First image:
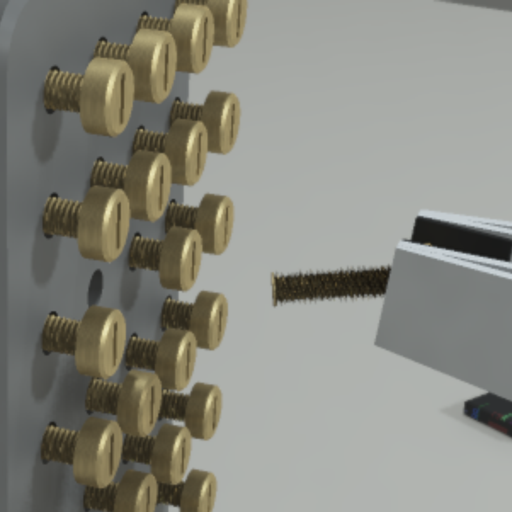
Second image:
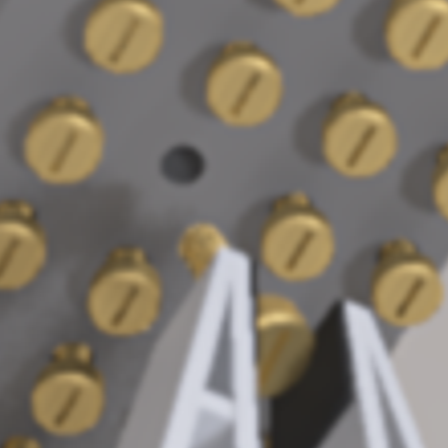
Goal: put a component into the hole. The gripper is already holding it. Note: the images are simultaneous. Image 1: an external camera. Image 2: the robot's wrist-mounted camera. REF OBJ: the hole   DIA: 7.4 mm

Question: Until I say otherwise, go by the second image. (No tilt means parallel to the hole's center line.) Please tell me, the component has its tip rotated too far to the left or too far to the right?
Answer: Too far to the left.
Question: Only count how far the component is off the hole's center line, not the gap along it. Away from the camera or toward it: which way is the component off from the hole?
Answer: toward
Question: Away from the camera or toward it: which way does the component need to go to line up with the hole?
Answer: away
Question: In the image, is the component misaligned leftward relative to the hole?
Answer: No
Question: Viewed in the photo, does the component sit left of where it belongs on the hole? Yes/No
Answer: No
